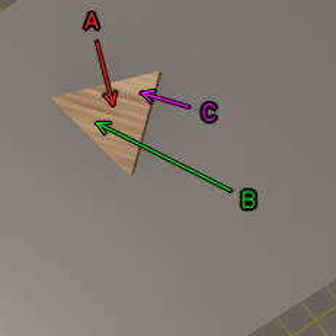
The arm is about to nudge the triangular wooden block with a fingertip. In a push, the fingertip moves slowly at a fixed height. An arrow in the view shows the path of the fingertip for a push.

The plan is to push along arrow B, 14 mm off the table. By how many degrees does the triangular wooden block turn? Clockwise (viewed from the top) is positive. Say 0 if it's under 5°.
60
